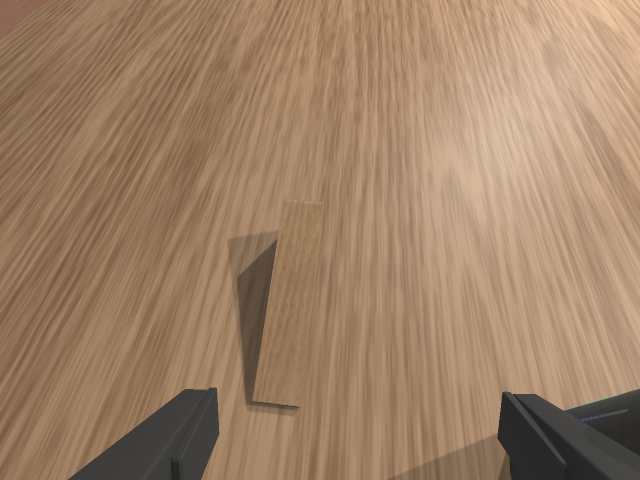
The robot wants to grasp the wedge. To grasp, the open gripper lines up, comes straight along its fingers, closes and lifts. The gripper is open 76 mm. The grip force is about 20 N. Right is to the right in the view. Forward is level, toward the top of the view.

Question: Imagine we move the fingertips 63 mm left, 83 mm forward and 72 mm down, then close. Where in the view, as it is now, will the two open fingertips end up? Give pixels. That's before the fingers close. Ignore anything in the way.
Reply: (163, 271) and (295, 273)

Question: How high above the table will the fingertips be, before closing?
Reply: 12 mm

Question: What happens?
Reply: A finger hits the wedge on the way in.
